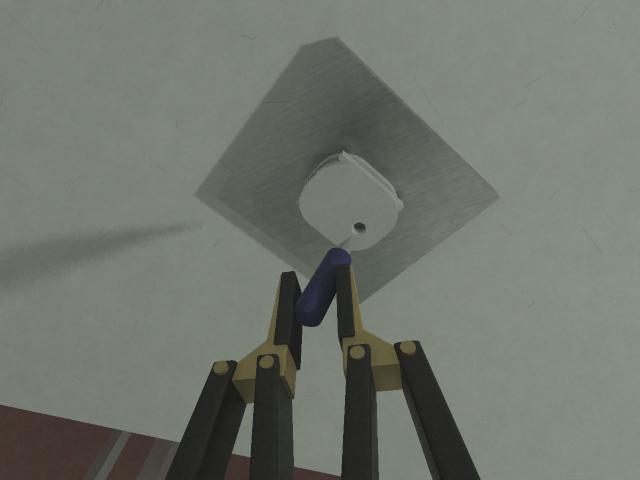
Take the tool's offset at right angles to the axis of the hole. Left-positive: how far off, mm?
3.7 mm

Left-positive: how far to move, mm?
-3.7 mm

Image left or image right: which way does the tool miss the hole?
Image left

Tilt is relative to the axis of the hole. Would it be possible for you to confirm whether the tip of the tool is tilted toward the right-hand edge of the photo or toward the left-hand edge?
It is tilted toward the right-hand edge.

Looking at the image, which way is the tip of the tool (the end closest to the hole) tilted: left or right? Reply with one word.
right

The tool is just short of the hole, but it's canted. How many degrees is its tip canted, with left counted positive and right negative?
-13°

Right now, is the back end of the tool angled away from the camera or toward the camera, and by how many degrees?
Away from the camera, 2 degrees

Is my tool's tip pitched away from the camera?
No.

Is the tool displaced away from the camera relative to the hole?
No

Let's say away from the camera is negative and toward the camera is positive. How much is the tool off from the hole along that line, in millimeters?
+9.7 mm
